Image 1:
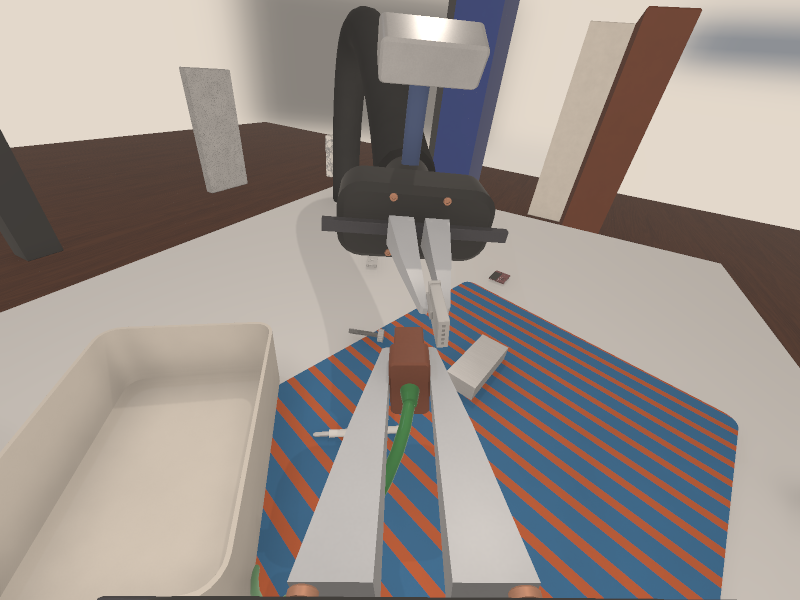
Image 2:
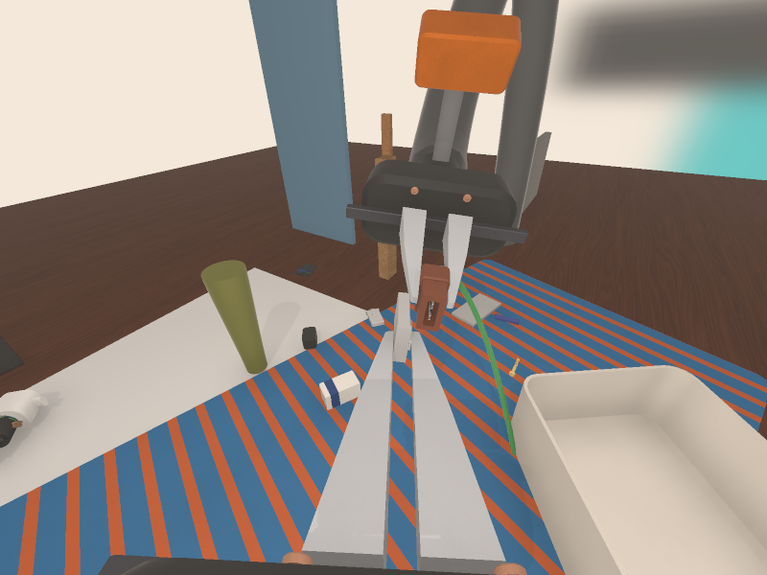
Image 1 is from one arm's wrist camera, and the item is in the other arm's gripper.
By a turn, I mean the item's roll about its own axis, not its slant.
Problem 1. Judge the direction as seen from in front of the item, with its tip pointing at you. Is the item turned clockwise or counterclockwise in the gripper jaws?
counterclockwise
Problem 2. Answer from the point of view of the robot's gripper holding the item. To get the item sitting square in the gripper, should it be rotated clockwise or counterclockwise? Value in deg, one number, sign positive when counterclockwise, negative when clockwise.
8
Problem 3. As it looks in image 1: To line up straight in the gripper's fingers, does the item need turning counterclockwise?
no
